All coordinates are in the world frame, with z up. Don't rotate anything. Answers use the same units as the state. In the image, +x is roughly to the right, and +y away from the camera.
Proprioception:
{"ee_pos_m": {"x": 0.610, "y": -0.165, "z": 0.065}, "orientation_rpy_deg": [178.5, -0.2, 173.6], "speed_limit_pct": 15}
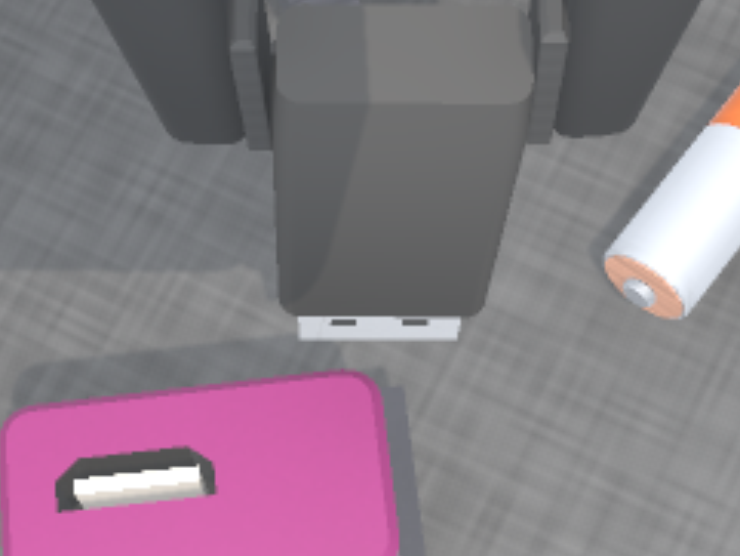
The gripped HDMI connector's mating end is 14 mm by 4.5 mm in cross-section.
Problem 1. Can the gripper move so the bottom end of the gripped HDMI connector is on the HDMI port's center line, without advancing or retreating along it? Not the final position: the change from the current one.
{"x": -0.023, "y": -0.012, "z": 0.000}
